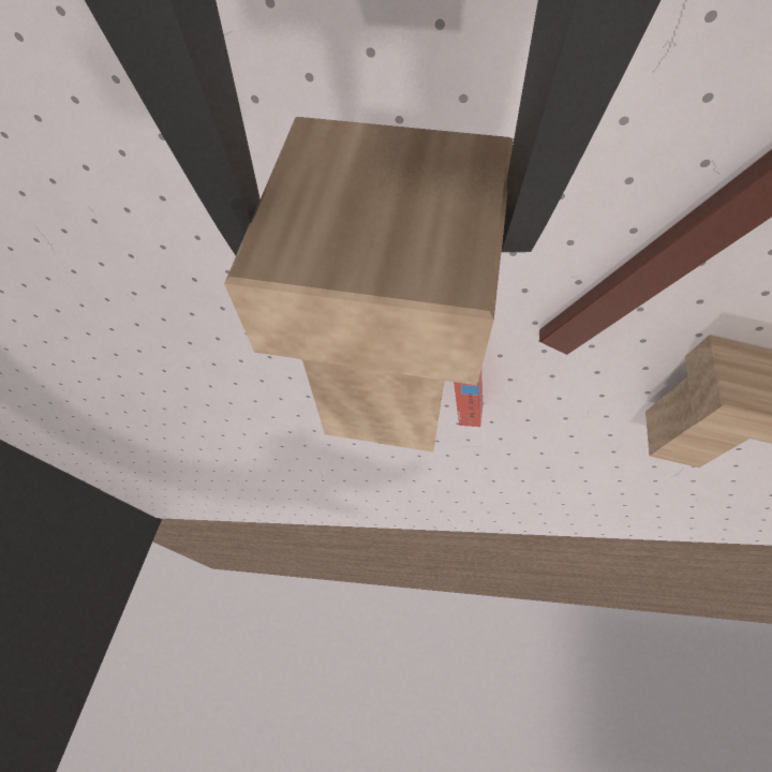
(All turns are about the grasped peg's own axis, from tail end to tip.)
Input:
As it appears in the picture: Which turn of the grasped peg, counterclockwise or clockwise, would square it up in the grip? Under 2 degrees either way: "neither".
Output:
Counterclockwise
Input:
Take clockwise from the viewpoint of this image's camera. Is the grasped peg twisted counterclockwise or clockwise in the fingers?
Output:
Clockwise
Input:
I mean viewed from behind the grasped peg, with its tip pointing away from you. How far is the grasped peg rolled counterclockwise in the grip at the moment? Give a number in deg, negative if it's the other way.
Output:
-10.6
